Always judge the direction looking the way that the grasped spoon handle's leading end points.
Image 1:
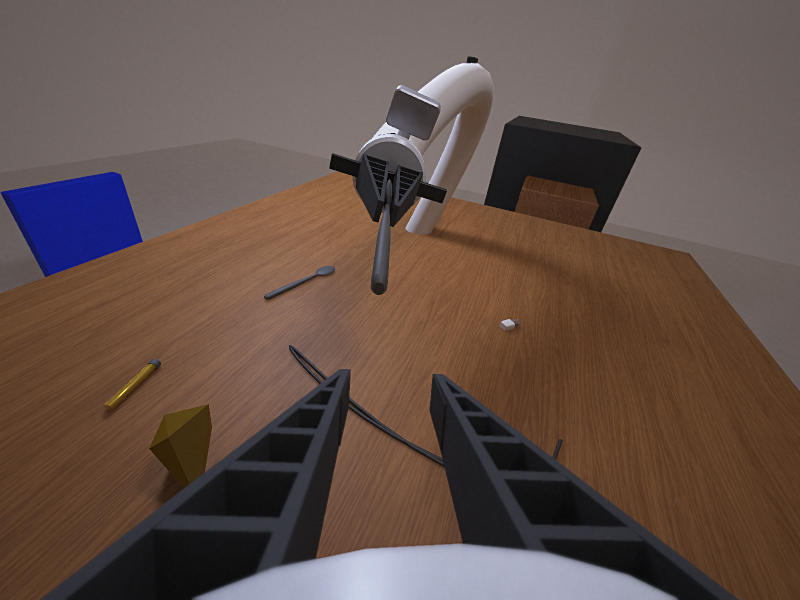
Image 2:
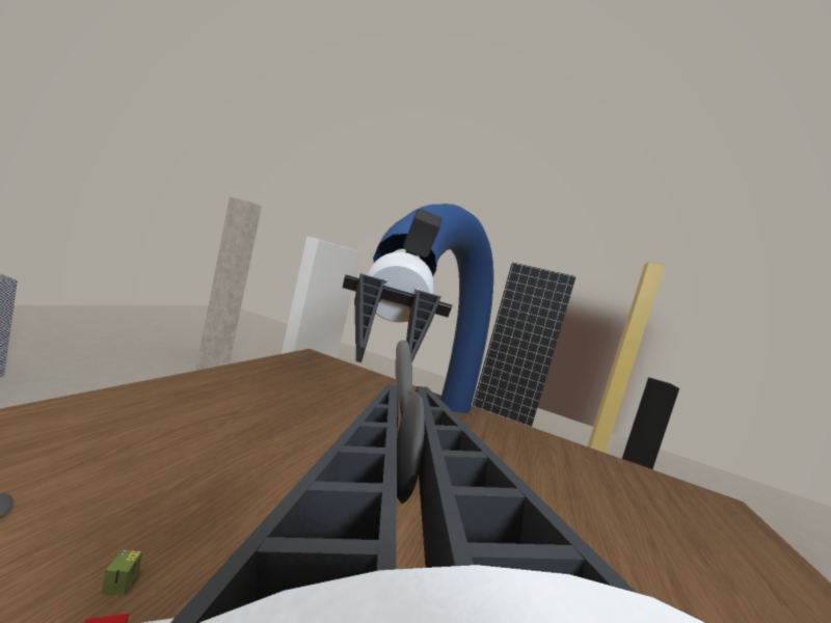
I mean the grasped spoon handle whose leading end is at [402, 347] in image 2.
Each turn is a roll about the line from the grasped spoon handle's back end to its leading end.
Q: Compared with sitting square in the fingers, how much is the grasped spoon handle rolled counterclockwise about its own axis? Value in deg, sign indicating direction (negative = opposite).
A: -10
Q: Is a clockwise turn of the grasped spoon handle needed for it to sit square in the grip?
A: No
